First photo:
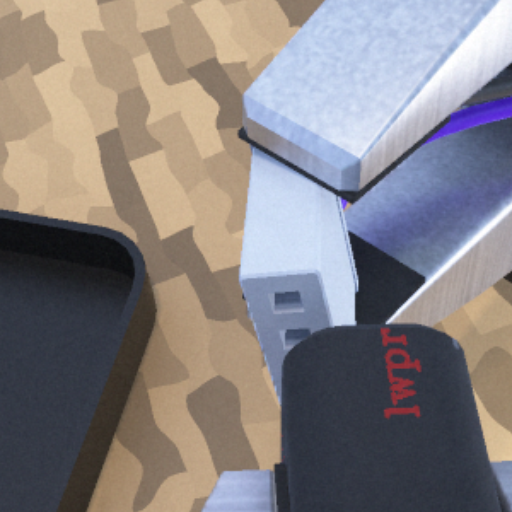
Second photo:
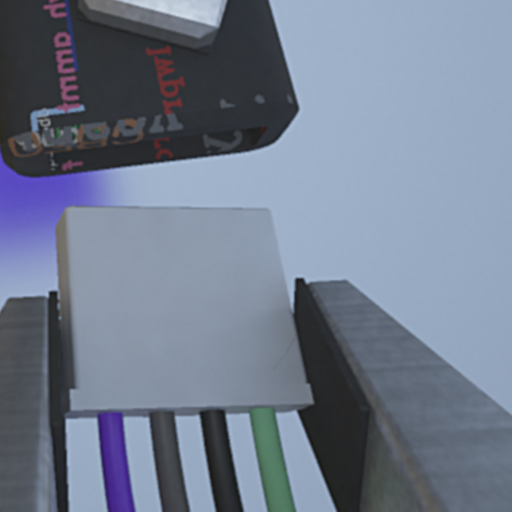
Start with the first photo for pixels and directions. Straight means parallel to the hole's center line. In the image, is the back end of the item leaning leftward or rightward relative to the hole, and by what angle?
Rightward, 6°

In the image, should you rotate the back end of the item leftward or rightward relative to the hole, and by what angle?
Leftward, 6°

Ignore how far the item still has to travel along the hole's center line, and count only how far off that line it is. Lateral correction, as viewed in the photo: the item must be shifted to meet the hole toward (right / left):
Right

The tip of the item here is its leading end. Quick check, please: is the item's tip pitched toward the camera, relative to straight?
Yes

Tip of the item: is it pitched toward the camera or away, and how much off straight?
Toward, 5°
